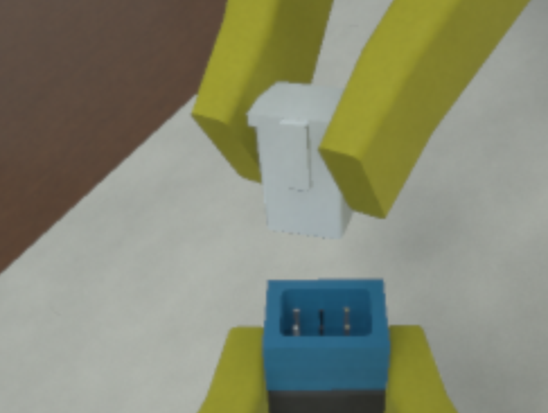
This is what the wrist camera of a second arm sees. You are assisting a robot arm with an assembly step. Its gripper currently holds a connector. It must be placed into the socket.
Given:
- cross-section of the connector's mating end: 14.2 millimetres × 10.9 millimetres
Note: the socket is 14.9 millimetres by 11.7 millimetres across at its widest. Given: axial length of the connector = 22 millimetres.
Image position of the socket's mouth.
(325, 311)

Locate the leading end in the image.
(311, 218)

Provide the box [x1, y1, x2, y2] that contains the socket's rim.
[279, 288, 373, 336]

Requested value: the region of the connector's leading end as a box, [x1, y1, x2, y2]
[265, 197, 356, 241]

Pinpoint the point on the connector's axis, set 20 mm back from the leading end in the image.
(306, 114)

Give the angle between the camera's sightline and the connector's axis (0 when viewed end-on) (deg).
55°

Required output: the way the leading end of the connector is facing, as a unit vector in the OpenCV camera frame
[0.03, 0.68, 0.73]

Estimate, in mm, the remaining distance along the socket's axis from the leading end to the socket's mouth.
2.9 mm

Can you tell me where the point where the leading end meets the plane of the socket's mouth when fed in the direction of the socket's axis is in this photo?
(312, 231)

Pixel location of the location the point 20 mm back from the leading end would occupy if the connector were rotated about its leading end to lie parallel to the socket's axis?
(309, 114)

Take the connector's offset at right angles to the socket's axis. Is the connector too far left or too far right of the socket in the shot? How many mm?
Left, 2.1 mm

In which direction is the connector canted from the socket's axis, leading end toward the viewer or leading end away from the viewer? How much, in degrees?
0°

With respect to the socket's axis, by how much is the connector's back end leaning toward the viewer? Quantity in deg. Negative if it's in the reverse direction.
0

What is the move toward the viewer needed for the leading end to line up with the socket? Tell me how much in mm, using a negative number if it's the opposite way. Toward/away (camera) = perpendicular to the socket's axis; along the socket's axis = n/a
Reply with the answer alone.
22.2

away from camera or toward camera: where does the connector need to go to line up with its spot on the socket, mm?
toward camera, 22.2 mm

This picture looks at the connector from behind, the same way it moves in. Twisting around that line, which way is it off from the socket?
Clockwise.

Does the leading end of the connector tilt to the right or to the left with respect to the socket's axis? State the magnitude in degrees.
Right, 1°

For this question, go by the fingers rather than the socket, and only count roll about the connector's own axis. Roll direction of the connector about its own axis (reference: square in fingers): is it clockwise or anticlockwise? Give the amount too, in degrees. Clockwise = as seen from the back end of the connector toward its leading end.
Anticlockwise, 13°
